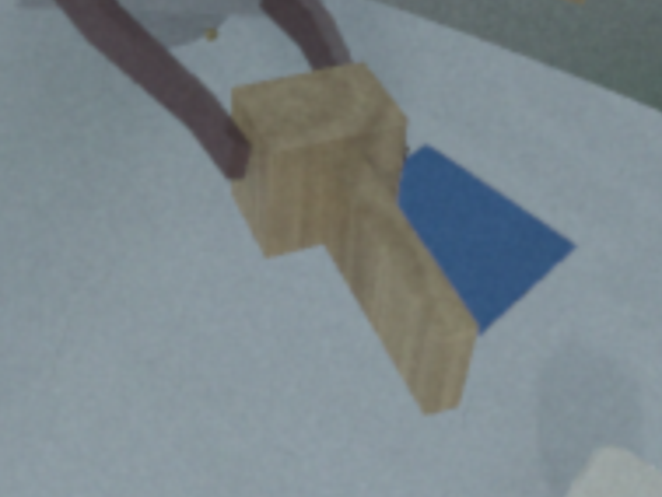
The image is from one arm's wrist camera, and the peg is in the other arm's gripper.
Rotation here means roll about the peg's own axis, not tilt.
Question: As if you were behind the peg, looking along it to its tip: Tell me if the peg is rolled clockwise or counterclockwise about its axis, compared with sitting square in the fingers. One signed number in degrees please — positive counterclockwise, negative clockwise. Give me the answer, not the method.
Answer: -13.8

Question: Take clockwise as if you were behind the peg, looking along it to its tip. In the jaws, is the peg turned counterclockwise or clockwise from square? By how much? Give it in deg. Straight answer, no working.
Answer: Clockwise, 13.8°

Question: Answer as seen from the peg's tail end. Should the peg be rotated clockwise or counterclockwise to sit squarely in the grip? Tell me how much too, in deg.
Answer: Counterclockwise, 13.8°

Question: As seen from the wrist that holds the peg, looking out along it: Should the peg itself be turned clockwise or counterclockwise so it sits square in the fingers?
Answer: Counterclockwise
